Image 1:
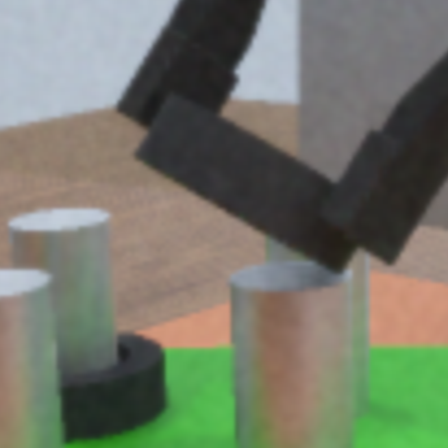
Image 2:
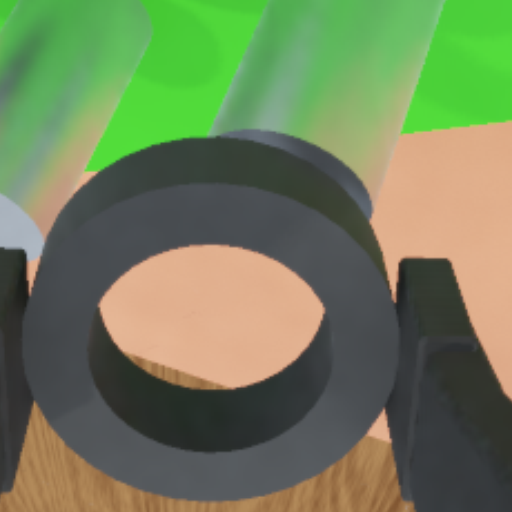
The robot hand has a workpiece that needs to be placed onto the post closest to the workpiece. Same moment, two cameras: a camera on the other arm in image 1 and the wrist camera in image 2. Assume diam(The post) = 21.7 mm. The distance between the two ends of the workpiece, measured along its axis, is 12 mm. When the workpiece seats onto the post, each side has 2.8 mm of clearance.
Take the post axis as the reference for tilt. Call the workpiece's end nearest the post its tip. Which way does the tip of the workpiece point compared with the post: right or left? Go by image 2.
Left

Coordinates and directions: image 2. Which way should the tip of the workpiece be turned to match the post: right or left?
Right

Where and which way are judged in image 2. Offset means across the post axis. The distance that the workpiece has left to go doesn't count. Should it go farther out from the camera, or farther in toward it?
Farther in toward the camera, 9 mm.

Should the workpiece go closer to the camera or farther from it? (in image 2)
Closer

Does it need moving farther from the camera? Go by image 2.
No.

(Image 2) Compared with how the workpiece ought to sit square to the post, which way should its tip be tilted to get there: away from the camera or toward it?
Toward it

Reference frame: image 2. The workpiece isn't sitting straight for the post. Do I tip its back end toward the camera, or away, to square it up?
Away

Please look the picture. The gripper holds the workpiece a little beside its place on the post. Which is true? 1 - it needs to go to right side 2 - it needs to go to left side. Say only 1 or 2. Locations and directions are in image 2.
1

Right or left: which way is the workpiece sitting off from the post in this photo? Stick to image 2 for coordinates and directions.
left

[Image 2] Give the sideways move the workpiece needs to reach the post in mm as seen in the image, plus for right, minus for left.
+3 mm
